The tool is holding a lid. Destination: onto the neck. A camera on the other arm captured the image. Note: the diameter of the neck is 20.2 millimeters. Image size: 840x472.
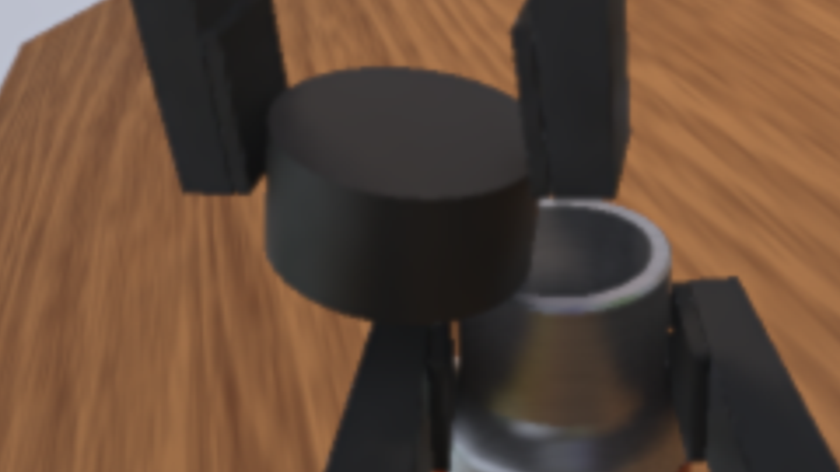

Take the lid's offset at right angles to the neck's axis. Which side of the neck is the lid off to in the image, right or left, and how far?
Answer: Left, 14.8 mm
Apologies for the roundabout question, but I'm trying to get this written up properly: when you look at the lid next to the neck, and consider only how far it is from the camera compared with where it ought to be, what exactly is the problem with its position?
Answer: It's too close to the camera
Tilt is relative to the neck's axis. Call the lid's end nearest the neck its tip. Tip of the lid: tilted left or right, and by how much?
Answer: Left by 7°
